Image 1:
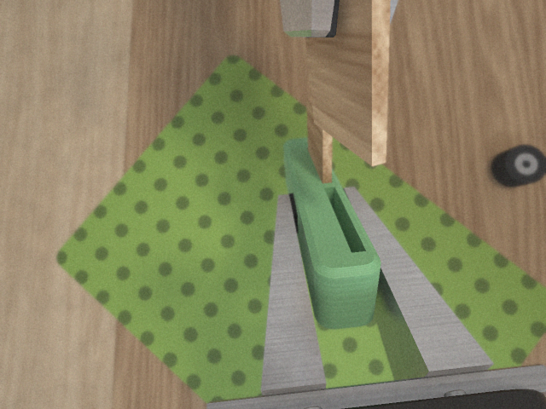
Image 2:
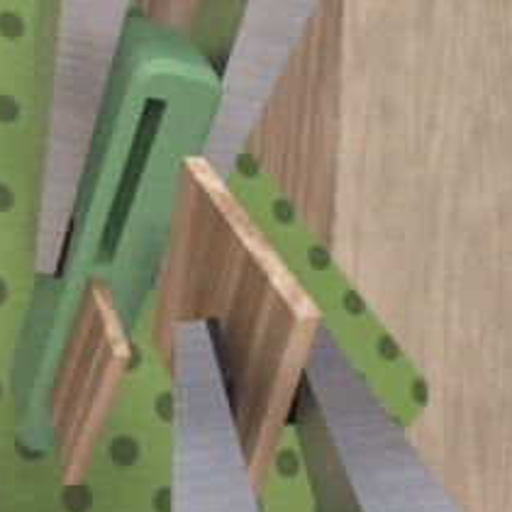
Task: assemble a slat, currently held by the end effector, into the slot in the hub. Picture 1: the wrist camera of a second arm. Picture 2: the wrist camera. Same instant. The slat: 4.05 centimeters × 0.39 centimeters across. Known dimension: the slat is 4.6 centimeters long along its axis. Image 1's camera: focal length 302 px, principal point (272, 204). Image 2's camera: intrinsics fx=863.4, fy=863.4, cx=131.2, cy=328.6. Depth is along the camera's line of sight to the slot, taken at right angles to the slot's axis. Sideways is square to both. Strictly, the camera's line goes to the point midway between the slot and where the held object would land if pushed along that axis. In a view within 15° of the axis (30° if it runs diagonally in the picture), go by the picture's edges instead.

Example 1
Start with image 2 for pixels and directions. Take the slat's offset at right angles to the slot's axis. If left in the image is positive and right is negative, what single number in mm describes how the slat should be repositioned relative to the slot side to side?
+3 mm
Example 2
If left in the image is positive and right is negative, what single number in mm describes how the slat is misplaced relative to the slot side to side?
-3 mm
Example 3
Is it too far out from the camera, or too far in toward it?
Too far in toward the camera, 2 mm.
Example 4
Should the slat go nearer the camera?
No
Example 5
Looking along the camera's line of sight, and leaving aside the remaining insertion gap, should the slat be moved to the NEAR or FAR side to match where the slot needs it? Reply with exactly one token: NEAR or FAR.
FAR
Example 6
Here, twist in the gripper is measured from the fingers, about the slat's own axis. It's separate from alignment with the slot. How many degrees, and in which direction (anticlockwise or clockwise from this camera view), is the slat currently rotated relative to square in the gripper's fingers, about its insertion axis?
12.2°, clockwise
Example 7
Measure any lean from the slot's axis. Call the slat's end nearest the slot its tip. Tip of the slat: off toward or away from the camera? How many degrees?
Toward, 3.2°
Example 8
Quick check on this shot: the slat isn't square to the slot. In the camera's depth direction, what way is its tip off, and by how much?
Toward the camera, 3.2°
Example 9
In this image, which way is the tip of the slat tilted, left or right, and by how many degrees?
Left, 3.9 degrees
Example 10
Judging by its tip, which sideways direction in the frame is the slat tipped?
Left
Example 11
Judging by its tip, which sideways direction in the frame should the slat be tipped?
Right
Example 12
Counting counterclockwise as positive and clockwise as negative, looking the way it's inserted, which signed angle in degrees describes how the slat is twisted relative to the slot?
10.4°
